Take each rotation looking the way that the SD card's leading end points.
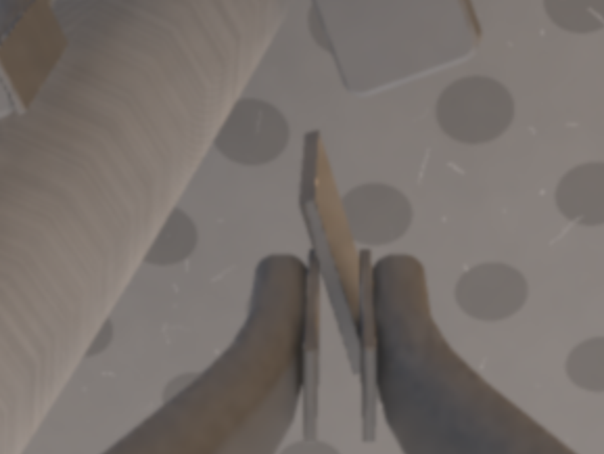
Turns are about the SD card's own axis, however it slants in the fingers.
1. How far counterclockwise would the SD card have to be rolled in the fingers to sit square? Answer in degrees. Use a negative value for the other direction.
-17

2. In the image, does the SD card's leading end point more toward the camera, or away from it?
away

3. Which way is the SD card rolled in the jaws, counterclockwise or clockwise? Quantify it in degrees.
17° counterclockwise
